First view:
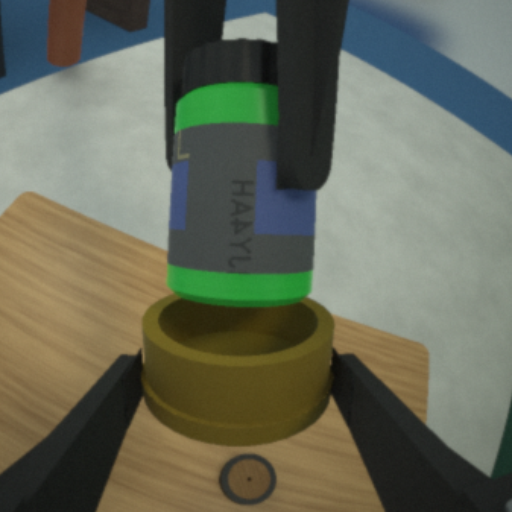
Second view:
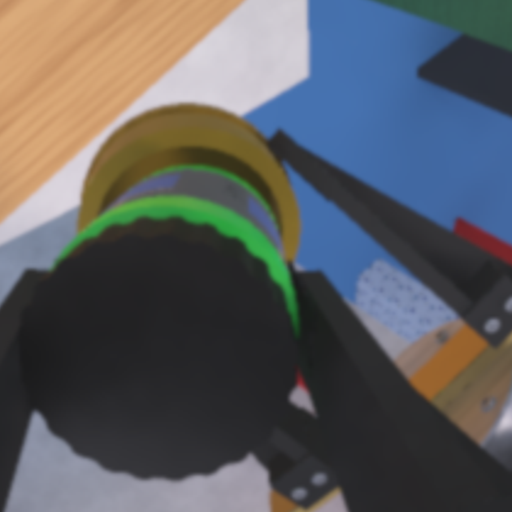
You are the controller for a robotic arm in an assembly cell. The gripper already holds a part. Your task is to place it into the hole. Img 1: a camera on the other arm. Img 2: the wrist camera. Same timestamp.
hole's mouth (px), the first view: (238, 316)
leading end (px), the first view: (238, 293)
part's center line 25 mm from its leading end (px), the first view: (243, 204)
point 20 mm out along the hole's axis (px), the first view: (239, 250)
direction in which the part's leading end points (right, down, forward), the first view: [-0.05, 1.00, -0.08]
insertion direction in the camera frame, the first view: [-0.01, 0.99, 0.12]
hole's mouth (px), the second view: (189, 235)
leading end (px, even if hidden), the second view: (192, 249)
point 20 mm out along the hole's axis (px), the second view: (192, 270)
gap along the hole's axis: 7.5 mm
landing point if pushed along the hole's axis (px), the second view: (191, 237)
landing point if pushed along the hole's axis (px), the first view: (238, 317)

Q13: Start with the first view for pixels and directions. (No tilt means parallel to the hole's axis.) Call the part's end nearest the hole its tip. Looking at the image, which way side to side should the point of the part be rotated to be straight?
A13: Right

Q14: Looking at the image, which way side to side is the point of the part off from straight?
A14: Left

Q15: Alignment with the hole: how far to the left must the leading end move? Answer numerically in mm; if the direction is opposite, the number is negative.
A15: 0.0

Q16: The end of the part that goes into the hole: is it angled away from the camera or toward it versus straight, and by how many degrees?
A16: Toward the camera, 11°

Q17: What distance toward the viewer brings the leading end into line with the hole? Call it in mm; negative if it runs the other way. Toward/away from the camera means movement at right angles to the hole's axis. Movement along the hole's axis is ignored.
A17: -0.6
